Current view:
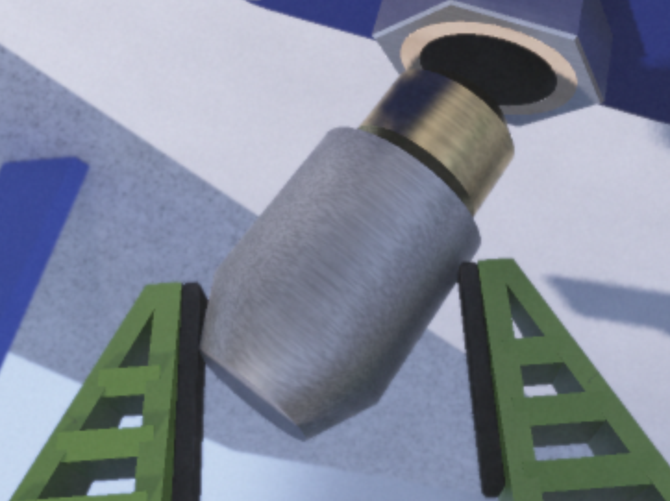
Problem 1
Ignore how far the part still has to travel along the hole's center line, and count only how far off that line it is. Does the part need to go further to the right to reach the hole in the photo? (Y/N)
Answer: Y
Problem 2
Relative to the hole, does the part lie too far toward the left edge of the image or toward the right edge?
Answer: It lies too far toward the left edge.
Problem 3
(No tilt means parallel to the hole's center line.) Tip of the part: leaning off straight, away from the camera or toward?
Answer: Away
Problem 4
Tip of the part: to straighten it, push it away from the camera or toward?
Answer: Toward
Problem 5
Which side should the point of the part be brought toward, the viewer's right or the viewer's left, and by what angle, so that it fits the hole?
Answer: The viewer's left, 21°
